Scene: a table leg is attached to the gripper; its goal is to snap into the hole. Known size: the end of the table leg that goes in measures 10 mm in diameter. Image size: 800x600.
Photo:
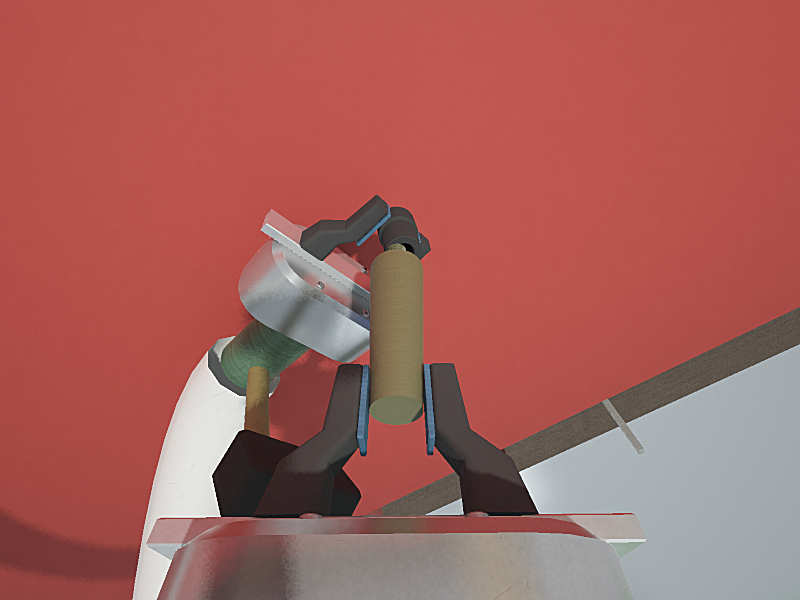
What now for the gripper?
Tilt the table leg's tail end 8° to the right, pivoting on its tip. Shift the table leg 3.2 mm to the right and 3.0 mm further from the camera. Then guide it straight in.
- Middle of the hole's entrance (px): (403,253)
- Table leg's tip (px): (396,251)
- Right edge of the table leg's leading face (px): (405,249)
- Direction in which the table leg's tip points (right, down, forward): [0.00, -0.67, 0.75]
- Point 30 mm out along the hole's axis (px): (413,287)
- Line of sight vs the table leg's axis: 34°
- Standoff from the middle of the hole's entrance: 1.1 mm
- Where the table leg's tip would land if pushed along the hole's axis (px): (396,250)
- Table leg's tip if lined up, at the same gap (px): (404,254)
